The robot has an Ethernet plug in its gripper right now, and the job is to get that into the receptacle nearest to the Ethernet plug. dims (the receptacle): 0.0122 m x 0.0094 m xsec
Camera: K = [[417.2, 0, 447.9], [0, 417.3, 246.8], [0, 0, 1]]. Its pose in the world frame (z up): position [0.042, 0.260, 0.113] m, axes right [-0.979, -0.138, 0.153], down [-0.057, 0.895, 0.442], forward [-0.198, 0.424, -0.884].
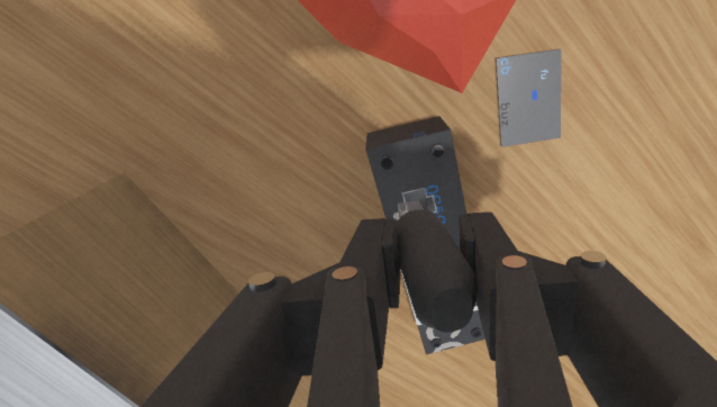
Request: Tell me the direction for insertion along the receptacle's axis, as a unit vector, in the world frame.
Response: [0.00, 0.00, -1.00]
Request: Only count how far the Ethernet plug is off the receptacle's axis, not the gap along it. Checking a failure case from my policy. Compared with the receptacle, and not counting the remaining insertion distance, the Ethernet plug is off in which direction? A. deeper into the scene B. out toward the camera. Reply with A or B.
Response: B
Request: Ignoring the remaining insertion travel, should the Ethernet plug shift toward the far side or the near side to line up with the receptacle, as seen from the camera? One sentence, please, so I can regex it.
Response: It should shift toward the far side.
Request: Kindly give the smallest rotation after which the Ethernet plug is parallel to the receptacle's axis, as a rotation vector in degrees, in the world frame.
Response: [-1, 6, 0]
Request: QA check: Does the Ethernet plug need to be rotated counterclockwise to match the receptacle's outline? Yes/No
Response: Yes
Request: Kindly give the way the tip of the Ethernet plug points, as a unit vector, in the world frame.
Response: [0.10, 0.02, -1.00]
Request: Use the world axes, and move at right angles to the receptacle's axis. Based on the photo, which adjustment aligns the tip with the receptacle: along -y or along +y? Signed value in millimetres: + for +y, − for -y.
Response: 0.4
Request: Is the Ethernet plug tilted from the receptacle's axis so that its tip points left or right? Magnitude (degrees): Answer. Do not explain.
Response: left, 6°
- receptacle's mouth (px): [417, 207]
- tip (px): [409, 218]
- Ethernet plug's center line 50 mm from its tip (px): [449, 305]
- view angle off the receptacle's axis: 22°
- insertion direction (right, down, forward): [-0.15, -0.44, 0.88]
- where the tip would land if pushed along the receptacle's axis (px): [407, 205]
